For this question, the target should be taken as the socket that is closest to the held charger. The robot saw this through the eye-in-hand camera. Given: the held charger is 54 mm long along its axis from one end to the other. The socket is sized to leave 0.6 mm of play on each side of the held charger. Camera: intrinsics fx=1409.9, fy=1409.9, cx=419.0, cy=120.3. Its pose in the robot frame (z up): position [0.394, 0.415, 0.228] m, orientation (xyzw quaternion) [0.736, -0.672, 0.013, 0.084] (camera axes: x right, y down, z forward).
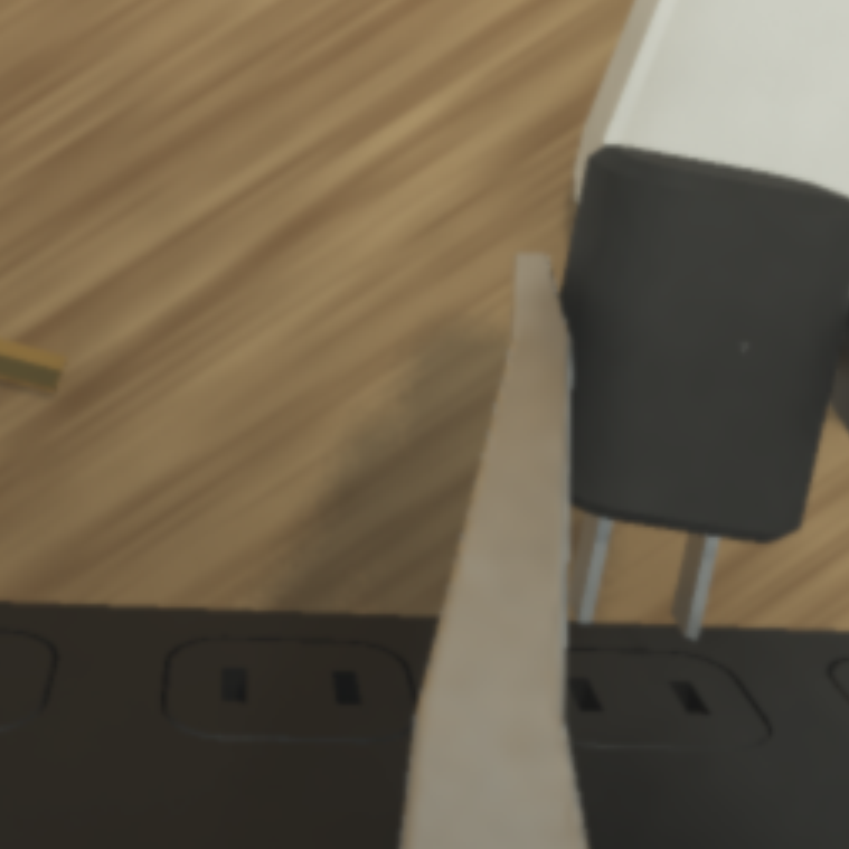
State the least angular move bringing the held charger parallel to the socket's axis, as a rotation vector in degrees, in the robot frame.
[0, 0, 5]

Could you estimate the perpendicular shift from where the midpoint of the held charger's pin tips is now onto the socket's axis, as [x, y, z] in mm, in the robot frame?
[0.0, -1.4, 0.8]

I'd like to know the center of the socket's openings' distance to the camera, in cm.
18.0 cm

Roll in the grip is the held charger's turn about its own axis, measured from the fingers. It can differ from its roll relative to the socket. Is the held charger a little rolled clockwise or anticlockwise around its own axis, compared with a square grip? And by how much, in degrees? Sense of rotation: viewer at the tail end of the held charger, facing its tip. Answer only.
Anticlockwise, 4 deg

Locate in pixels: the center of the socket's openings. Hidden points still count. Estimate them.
[636, 695]

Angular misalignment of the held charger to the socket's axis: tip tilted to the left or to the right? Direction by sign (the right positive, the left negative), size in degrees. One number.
-5

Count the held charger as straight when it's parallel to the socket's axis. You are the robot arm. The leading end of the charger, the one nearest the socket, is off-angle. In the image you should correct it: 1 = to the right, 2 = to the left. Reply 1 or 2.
1

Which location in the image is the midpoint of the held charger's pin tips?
[631, 621]

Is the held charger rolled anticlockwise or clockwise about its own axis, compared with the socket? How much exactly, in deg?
Clockwise, 2 deg

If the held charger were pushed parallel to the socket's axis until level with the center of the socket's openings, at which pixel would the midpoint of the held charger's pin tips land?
[622, 691]

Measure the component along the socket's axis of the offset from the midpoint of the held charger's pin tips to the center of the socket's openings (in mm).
9 mm

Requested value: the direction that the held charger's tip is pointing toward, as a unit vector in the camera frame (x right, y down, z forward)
[-0.19, 0.98, 0.08]

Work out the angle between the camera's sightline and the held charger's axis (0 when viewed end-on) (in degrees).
68 deg

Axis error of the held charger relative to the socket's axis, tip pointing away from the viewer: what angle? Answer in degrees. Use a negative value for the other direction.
-2

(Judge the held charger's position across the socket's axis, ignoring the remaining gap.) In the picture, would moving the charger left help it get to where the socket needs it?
No

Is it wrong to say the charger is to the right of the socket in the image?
Yes

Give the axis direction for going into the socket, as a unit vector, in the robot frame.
[-1.00, 0.00, 0.00]

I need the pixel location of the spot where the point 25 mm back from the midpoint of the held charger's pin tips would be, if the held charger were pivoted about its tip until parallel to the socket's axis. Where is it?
[655, 413]

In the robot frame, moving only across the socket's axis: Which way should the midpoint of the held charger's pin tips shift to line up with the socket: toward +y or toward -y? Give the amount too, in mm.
-y, 1 mm
